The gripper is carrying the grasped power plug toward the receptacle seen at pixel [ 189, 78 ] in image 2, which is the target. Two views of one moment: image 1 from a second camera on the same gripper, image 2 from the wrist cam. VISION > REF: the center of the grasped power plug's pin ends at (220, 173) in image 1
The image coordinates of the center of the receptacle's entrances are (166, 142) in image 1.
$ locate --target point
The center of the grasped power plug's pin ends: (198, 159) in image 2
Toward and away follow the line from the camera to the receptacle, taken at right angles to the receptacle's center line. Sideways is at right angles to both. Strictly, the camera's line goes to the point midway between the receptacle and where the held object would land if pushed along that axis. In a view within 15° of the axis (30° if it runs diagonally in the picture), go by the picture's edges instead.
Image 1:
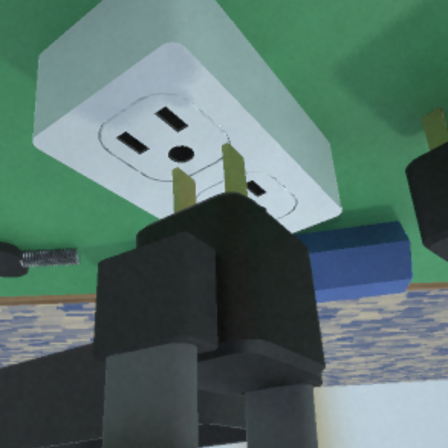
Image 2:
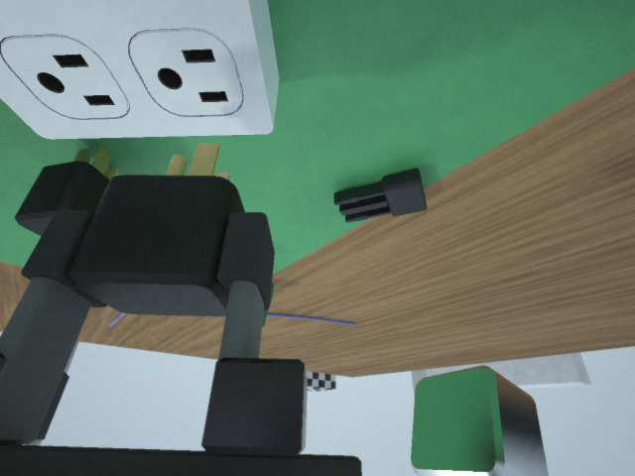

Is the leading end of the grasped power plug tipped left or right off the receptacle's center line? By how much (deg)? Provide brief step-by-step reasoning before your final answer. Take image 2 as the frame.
Leading end at (198, 159)
30 mm back along its center line: (175, 244)
If it were straight, that would be at (175, 244)
The difference has a component of 0.5 px left
At about 4.09 px/mm, that's 0.5 / 4.09 = 0.1 mm
Its tail end leans asin(0.1 / 30) = 0° that way
So: 0 degrees
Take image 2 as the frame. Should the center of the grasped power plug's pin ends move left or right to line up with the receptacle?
Left
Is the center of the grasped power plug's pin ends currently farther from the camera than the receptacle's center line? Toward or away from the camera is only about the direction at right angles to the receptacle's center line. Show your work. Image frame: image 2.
Image 2: leading end at (198, 159), receptacle at (189, 78)
Image 1: leading end at (220, 173), receptacle at (166, 142)
Let g be the gap along the axis, d the offset away from image 2's camera, and s the offset to the right in image 2
s ≈ 8.8 mm
In image 2 it looks 20.3 mm out along the axis: 0.63 g + 0.78 d - 0.05 s = 20.3
In image 1 it looks 6.5 mm out along the axis: 0.77 g - 0.08 d - 0.63 s = 6.5
Solving: g = 17.0 mm, d = 12.9 mm
So: Yes
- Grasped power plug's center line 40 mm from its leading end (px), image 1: (235, 348)
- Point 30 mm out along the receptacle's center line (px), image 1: (170, 249)
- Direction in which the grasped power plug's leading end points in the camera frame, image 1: [-0.07, -0.94, 0.34]
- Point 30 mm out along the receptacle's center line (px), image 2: (163, 153)
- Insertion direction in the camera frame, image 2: [0.03, -0.87, 0.49]
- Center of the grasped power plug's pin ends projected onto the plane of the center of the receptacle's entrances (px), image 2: (208, 121)
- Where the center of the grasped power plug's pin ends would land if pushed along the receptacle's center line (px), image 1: (215, 112)
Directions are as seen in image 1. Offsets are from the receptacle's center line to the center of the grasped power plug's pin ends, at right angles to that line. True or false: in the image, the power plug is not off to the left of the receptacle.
True
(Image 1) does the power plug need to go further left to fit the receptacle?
yes
